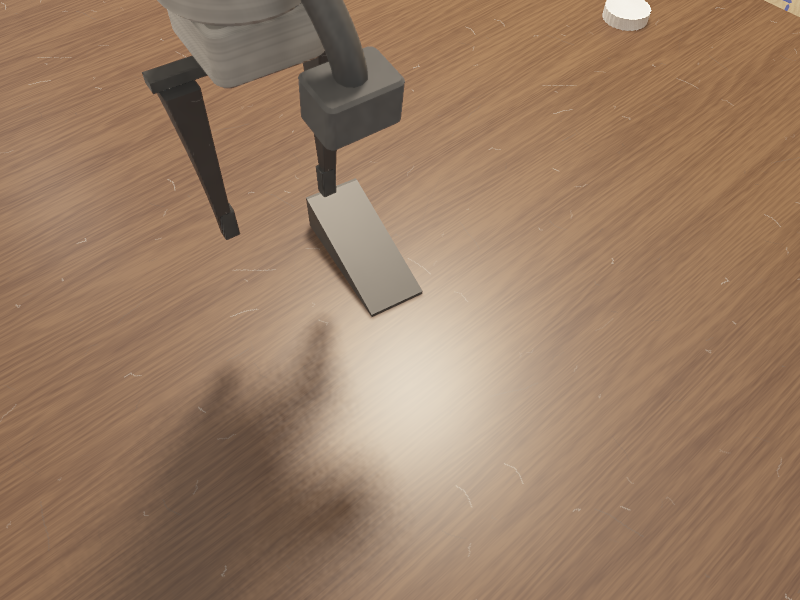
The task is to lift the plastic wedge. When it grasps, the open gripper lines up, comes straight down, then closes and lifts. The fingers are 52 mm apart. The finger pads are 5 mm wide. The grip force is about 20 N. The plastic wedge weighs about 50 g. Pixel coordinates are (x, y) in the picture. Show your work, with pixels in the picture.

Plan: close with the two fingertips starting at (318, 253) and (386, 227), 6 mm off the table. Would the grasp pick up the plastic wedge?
Way in: clear.
The fingers overlap it by 14 mm from their tips.
Width at the pads: 38 mm
Once gripped, the pads press on it head-on.
Weight: about 50 g
Center of mass: (355, 237), 1 mm horizontally from the middle of where it's gripped
The pads can hold that.
Answer: Yes.
